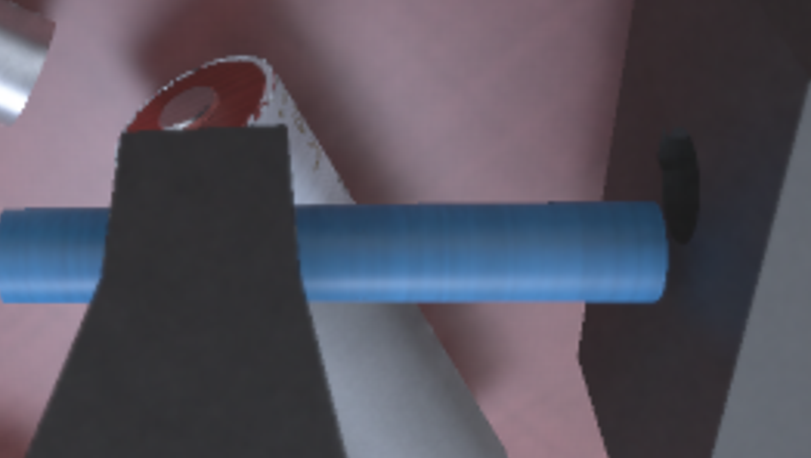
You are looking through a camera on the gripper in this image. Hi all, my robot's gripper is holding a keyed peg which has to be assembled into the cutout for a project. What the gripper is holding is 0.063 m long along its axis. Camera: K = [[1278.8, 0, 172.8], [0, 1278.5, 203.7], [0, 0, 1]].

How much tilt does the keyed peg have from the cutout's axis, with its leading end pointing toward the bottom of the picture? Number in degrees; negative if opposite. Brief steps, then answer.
Leading end at (653, 250)
50 mm back along its center line: (131, 254)
If it were straight, that would be at (129, 266)
The difference has a component of 11.0 px toward the top of the picture
At about 10.15 px/mm, that's 11.0 / 10.15 = 1.1 mm
Its back end leans asin(1.1 / 50) = 1° that way, so its leading end points toward the bottom of the picture
So: 1
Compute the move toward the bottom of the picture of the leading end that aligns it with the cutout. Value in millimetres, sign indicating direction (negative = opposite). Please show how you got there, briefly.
Leading end at (653, 250), cutout at (680, 185)
Gap along the axis ≈ 1.3 mm
Pushed straight in, it lands at (666, 250)
Its miss has a component of 64.3 px toward the bottom of the picture
Scale that way ≈ 10.74 px/mm
Offset = 64.3 / 10.74 = 6.0 mm
So: -6.0
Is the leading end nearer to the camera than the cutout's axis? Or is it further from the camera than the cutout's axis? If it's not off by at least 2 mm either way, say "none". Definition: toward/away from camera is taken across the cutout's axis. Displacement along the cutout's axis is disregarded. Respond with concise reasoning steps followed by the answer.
Leading end at (653, 250), cutout at (680, 185)
Gap along the axis ≈ 1.3 mm
Pushed straight in, it lands at (666, 250)
Its miss has a component of 15.7 px further from the camera
Scale that way ≈ 3.36 px/mm
Offset = 15.7 / 3.36 = 4.7 mm
So: further
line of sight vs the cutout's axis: 73°
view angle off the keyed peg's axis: 76°
